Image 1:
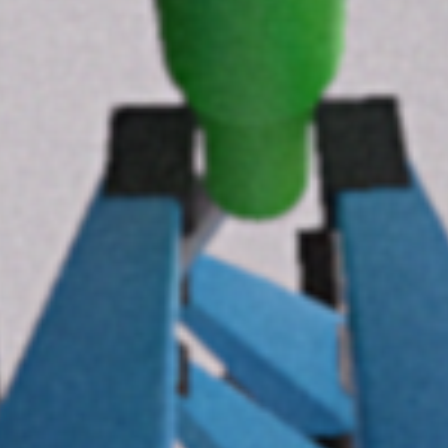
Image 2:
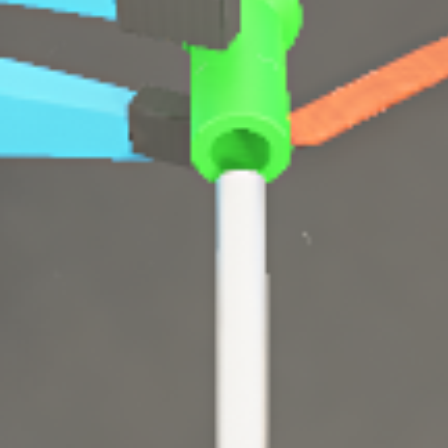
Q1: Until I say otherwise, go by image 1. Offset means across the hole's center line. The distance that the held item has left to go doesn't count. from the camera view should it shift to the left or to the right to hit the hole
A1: to the right

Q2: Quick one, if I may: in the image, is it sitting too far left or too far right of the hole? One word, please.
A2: left

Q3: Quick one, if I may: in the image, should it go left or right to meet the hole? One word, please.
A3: right

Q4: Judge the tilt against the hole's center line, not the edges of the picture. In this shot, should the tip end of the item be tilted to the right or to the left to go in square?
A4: It should be tilted to the left.

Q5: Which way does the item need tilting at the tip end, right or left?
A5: Left
